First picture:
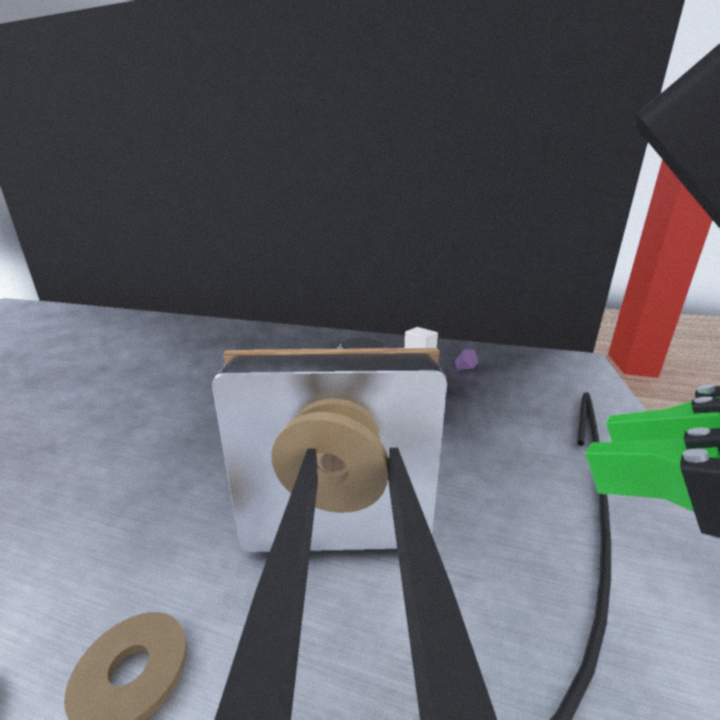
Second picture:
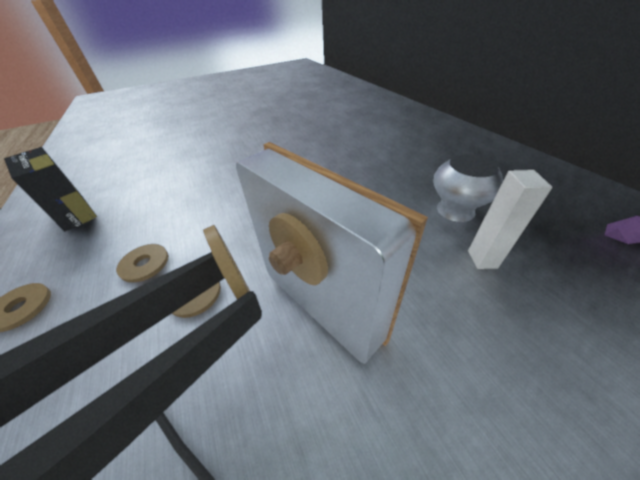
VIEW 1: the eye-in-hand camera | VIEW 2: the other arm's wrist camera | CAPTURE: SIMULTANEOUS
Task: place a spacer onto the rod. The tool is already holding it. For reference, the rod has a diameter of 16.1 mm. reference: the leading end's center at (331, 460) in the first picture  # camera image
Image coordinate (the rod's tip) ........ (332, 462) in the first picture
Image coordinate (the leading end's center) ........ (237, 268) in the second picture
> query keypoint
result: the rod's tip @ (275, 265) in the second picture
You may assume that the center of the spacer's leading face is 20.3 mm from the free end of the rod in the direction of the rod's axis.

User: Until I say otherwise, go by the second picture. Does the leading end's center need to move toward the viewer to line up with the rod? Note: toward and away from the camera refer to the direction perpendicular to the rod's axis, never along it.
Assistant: No
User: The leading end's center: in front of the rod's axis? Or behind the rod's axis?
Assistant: In front
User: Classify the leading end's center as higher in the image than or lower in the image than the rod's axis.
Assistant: Higher
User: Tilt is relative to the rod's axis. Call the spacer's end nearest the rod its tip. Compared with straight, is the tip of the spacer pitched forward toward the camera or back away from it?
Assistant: The tip is pitched forward toward the camera.
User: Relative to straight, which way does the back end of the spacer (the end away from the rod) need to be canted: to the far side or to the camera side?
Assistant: Camera side
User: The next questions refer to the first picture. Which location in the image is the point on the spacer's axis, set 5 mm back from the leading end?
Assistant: (328, 468)
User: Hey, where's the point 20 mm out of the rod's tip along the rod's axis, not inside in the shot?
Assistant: (331, 491)
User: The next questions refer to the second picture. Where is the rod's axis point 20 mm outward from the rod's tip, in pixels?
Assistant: (245, 286)
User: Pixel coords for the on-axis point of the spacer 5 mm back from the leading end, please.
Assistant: (227, 273)
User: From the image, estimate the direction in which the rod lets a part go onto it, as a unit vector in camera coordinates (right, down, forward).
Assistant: [0.72, -0.51, 0.47]
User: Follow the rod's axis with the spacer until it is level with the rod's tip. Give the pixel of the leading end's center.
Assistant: (270, 246)
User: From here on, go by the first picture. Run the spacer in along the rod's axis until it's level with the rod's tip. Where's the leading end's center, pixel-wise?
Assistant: (333, 432)
